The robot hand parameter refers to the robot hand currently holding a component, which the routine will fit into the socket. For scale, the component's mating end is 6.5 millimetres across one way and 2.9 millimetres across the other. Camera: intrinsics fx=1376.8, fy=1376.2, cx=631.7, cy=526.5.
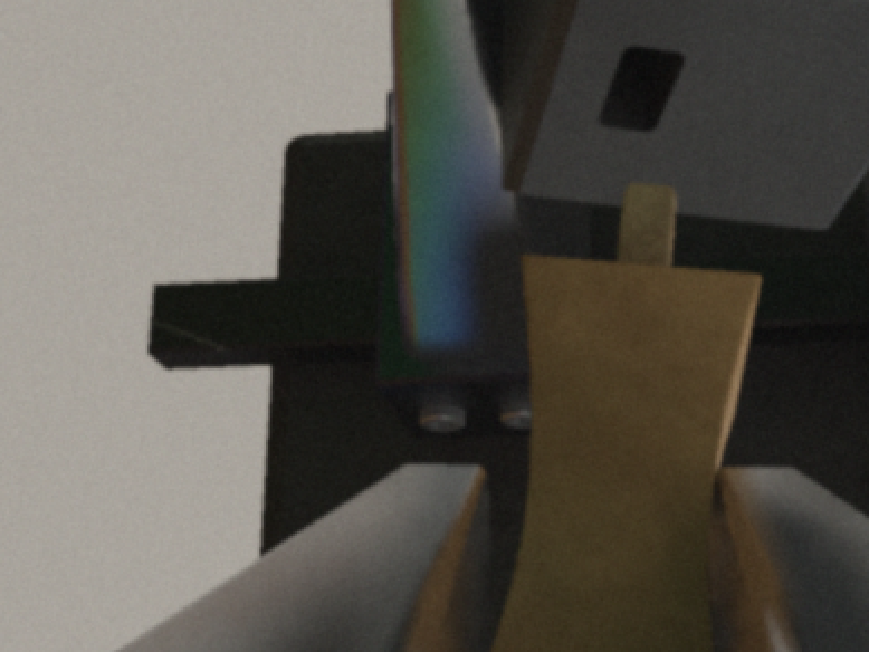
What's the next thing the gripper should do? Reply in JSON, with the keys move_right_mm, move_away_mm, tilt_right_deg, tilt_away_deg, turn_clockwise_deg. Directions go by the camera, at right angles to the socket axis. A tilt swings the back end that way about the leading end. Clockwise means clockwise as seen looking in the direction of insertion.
{"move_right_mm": -0.1, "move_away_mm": 0.2, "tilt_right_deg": 7, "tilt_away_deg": 0, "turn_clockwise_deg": 14}
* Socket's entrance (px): [640, 90]
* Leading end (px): [649, 213]
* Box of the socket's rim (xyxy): [595, 44, 688, 133]
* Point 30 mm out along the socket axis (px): [667, 554]
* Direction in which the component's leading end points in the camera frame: [0.08, -0.92, 0.37]
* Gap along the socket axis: 9.0 mm
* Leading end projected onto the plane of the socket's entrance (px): [642, 88]
